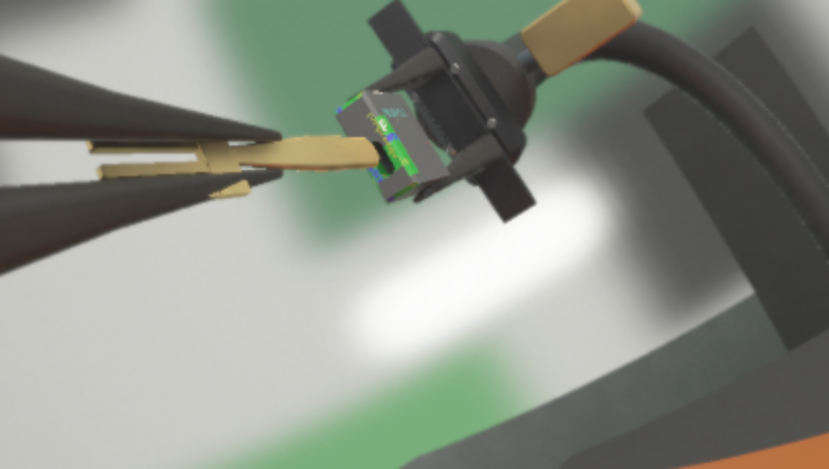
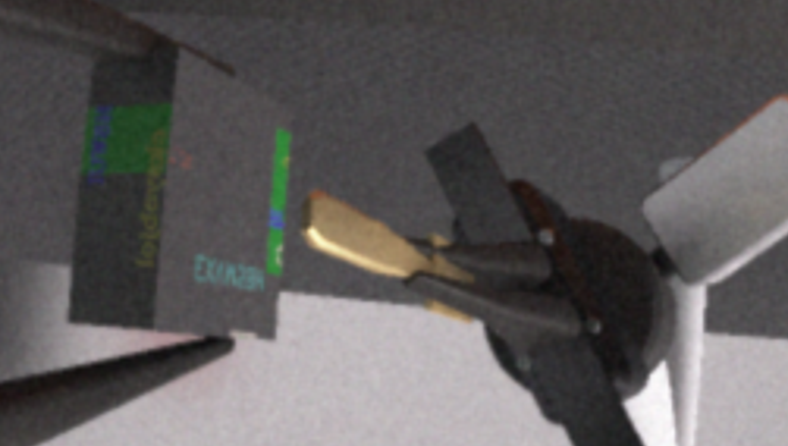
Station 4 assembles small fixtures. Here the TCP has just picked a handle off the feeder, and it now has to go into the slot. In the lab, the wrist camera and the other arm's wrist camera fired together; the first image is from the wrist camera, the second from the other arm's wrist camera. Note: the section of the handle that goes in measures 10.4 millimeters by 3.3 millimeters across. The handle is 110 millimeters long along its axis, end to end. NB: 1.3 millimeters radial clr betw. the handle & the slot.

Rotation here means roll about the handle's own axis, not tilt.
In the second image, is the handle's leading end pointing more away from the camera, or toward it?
toward
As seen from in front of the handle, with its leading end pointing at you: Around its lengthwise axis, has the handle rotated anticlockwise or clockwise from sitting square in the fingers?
clockwise
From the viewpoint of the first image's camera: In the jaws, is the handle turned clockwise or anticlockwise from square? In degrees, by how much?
28.8° anticlockwise
